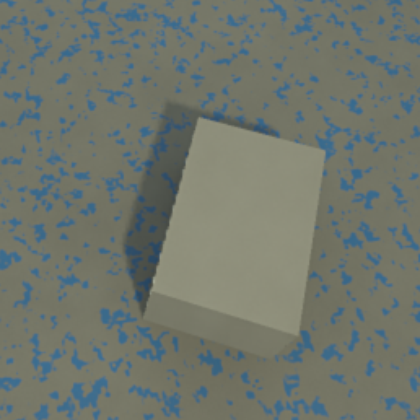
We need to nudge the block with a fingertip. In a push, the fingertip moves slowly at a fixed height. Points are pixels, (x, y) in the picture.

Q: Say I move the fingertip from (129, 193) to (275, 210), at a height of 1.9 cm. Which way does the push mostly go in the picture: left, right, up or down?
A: right

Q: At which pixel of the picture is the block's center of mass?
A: (233, 235)

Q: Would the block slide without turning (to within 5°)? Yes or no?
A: No
